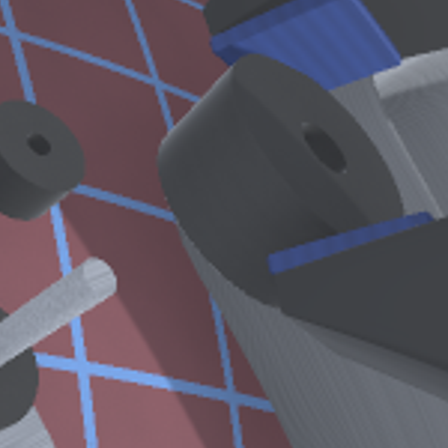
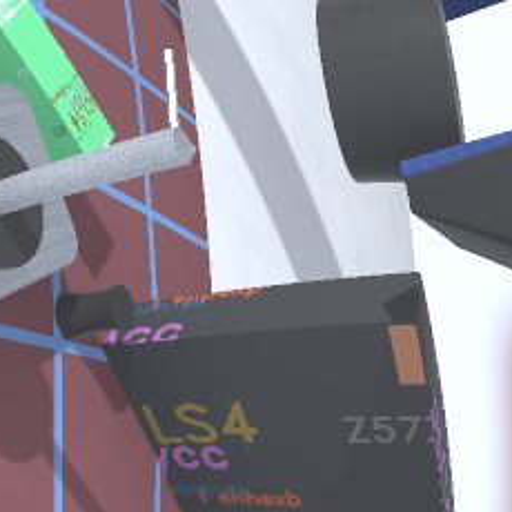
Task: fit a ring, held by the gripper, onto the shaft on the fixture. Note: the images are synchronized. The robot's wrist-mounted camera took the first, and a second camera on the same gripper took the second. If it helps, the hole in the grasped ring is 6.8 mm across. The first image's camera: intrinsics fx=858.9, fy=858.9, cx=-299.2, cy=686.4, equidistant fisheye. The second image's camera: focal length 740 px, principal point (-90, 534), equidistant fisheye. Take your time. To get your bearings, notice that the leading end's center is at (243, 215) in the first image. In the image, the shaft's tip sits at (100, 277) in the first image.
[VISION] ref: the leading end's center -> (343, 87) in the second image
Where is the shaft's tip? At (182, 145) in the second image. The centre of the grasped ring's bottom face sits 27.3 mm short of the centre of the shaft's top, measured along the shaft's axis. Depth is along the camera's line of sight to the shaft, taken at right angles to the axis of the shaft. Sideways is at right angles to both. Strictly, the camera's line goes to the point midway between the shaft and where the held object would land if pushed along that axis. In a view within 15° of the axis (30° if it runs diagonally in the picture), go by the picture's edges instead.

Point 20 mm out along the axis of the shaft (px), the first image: (188, 219)
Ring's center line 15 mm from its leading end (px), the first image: (320, 151)
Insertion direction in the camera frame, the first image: [-0.20, 0.00, 0.98]
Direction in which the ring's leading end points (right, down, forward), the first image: [-0.13, 0.09, 0.99]
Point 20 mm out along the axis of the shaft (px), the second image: (303, 117)
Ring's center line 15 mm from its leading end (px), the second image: (449, 83)
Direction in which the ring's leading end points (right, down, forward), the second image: [-0.71, -0.15, 0.69]
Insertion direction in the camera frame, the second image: [-0.67, -0.06, 0.74]
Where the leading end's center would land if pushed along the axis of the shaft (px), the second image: (172, 127)
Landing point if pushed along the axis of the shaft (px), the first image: (116, 292)
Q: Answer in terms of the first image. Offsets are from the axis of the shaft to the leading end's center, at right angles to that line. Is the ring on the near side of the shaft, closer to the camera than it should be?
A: No
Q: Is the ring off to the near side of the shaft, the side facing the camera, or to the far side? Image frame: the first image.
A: far
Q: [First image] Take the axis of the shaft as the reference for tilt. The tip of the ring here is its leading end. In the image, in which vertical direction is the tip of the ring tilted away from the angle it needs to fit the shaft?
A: Down
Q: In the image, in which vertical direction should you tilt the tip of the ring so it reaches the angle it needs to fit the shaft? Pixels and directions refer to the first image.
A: Up
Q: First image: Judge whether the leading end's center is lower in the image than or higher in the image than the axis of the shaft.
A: Lower
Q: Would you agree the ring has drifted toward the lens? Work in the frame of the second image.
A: Yes
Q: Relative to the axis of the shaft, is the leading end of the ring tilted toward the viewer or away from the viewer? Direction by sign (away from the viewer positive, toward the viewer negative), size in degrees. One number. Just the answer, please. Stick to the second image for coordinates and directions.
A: -1
